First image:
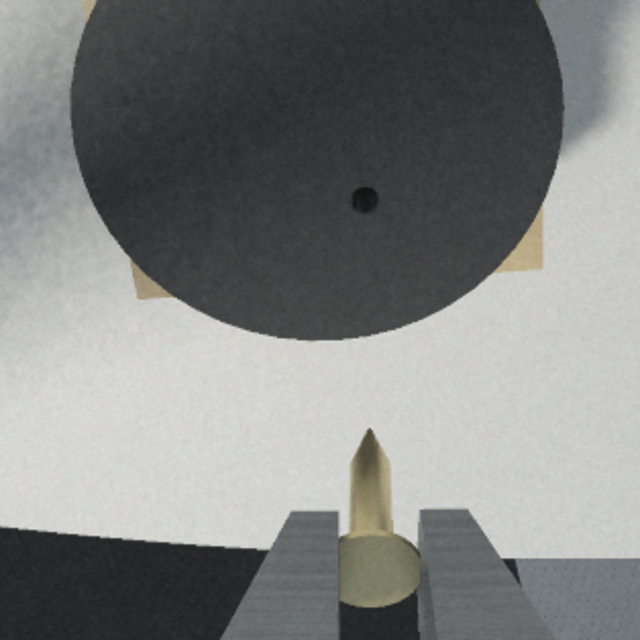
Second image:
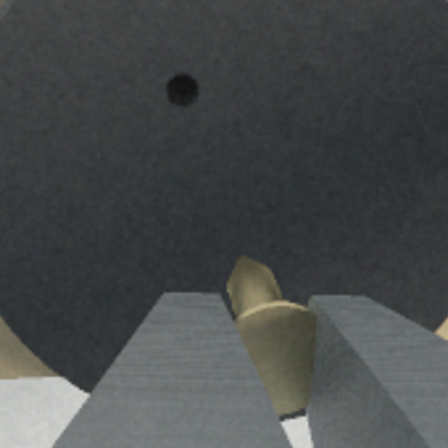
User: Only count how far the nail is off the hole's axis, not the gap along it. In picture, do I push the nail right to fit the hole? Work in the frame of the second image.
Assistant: No
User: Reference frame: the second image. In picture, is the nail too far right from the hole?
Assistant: Yes
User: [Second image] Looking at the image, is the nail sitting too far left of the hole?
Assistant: No
